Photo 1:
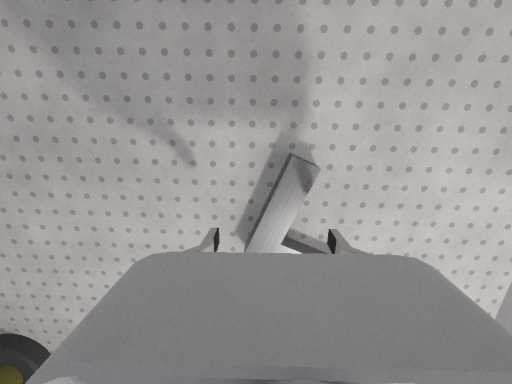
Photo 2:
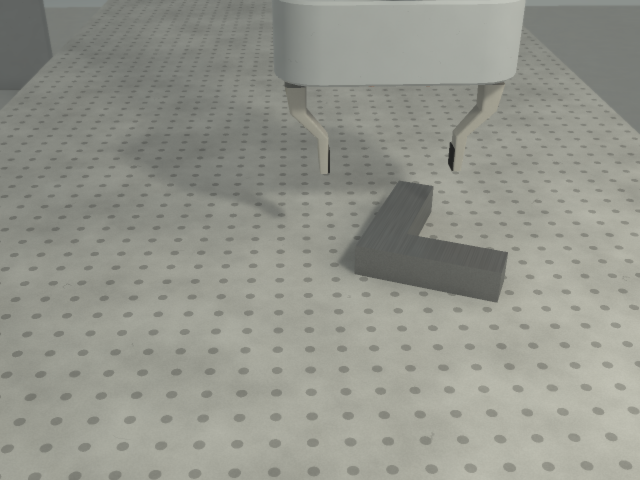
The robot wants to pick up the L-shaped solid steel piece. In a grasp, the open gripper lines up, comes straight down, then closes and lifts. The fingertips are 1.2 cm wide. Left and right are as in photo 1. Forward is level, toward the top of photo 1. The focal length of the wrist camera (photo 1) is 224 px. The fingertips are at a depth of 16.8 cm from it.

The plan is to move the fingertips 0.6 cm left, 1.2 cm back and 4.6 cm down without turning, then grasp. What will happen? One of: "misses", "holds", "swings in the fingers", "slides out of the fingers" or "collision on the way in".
swings in the fingers

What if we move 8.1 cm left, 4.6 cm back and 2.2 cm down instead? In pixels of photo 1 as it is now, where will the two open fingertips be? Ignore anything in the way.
(139, 266) and (226, 268)

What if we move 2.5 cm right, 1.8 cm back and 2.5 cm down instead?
(253, 239) and (346, 240)
